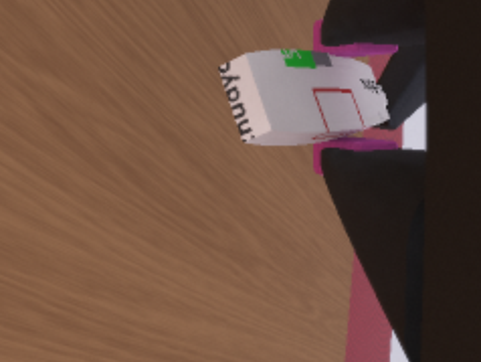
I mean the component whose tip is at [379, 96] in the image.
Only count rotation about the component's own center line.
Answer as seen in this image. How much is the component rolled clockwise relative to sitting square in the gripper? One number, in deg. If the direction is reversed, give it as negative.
-21.8
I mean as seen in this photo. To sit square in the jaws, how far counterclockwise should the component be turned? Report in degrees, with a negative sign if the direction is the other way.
-21.8
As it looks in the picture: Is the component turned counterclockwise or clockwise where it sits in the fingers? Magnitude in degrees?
counterclockwise, 21.8 degrees
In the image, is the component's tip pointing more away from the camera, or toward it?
away
